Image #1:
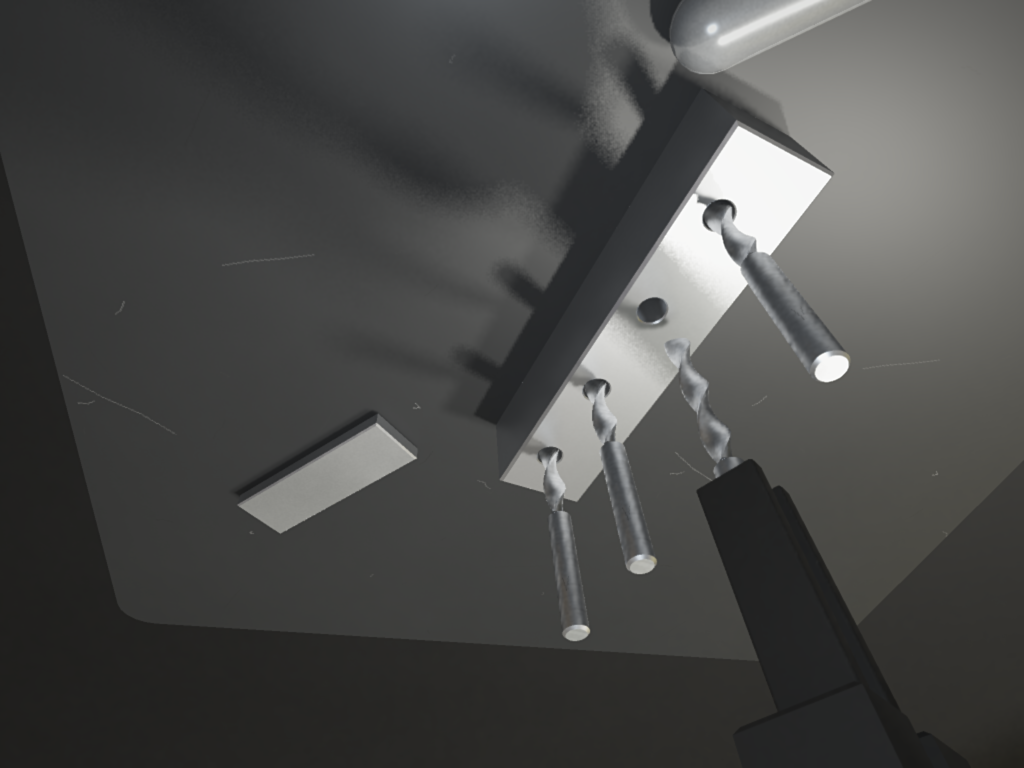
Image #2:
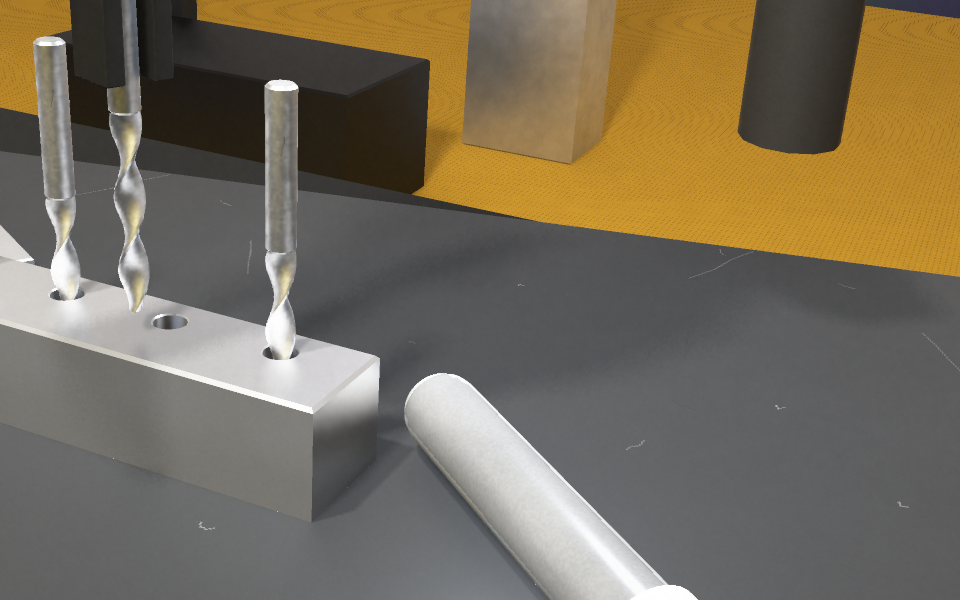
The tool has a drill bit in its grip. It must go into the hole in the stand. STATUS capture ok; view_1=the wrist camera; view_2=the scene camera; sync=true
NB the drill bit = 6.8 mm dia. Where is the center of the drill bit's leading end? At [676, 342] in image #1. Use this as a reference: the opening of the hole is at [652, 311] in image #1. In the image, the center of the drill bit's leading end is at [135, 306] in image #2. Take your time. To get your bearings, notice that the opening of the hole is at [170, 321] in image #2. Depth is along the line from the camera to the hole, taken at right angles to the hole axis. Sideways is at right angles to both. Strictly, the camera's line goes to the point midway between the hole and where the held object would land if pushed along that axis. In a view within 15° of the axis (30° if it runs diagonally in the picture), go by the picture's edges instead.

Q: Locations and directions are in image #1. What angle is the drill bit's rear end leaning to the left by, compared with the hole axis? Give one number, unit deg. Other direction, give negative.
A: +0.8

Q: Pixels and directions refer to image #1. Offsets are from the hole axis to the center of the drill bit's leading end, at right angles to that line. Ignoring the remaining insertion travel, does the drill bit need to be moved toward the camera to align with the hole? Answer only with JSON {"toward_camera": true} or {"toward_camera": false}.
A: {"toward_camera": true}

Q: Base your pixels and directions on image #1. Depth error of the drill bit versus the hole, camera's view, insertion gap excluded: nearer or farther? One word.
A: farther

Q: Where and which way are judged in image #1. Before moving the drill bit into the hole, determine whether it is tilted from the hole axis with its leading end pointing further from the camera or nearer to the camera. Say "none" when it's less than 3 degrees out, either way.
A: none

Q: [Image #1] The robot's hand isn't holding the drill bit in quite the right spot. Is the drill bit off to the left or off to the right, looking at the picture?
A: It's off to the right.

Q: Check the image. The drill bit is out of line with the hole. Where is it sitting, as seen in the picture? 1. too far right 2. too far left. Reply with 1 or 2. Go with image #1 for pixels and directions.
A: 1
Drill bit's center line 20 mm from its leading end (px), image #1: [696, 390]
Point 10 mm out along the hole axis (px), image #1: [661, 331]
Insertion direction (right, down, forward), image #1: [-0.06, -0.63, 0.78]
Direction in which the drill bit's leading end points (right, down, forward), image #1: [-0.05, -0.63, 0.77]
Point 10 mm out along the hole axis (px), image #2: [168, 282]
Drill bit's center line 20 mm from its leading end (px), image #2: [131, 223]
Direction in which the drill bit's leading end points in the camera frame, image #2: [-0.06, 0.91, 0.40]
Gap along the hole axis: 6 mm
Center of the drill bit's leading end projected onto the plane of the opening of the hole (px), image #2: [137, 331]
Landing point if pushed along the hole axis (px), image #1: [670, 329]
